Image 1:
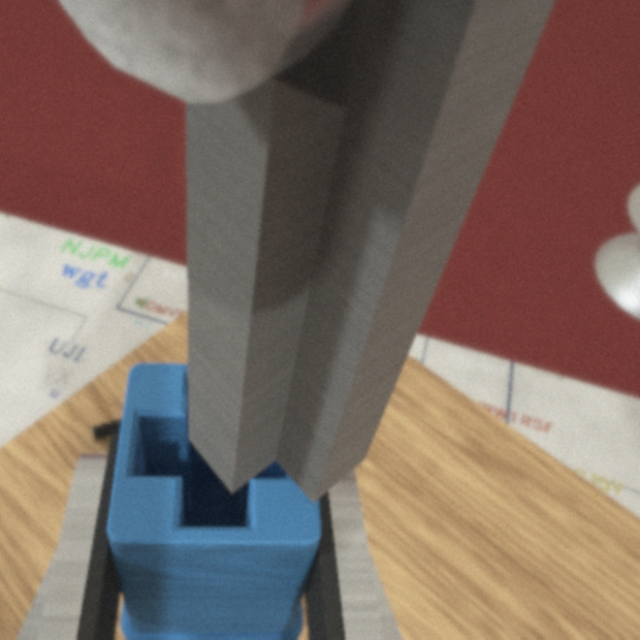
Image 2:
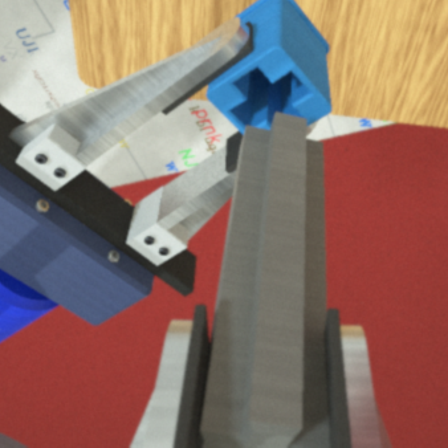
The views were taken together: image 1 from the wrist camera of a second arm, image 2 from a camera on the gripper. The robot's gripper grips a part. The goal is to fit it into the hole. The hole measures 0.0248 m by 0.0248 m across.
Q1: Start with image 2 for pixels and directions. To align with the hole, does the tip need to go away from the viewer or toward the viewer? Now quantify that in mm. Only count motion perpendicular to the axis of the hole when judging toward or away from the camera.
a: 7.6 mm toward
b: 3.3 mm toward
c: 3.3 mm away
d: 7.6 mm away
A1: a
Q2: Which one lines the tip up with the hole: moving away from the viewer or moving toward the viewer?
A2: toward
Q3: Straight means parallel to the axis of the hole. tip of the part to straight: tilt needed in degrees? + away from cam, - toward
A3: +3°
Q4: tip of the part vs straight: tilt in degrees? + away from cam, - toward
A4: -3°
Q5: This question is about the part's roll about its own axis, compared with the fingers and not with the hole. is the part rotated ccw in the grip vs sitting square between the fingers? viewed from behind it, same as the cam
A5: no
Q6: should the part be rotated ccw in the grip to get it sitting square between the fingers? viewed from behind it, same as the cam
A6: yes
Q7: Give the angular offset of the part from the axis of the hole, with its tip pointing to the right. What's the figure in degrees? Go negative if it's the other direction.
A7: 2
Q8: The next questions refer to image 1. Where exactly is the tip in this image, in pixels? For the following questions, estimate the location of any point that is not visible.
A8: (278, 418)
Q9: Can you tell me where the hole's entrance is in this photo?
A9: (216, 443)
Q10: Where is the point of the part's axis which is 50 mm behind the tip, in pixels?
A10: (330, 142)
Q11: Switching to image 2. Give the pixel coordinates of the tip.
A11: (281, 142)
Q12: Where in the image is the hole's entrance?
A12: (269, 103)
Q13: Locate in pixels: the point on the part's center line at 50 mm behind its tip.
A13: (272, 278)
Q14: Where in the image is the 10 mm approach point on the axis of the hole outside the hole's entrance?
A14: (268, 122)
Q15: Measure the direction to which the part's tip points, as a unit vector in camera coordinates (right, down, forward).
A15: [0.06, -0.64, 0.76]
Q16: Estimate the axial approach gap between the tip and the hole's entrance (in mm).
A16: 9.9 mm
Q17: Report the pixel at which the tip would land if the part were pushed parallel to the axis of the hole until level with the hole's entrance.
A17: (281, 123)
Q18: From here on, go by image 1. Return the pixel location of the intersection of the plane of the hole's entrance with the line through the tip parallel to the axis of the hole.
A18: (273, 453)
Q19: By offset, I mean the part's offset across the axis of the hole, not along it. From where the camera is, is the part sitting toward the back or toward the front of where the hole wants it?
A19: front
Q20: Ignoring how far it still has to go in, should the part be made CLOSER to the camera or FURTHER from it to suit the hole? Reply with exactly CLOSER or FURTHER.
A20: FURTHER
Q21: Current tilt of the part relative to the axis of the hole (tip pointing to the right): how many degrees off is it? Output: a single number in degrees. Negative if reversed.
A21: -1
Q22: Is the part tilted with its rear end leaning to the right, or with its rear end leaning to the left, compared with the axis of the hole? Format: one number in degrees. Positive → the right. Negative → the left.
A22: 1
